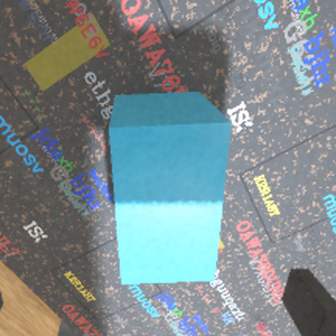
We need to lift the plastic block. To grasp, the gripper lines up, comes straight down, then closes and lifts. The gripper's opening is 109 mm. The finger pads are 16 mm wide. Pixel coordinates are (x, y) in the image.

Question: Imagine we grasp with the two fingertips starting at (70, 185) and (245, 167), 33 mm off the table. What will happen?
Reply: It's held firmly, and lifts cleanly.
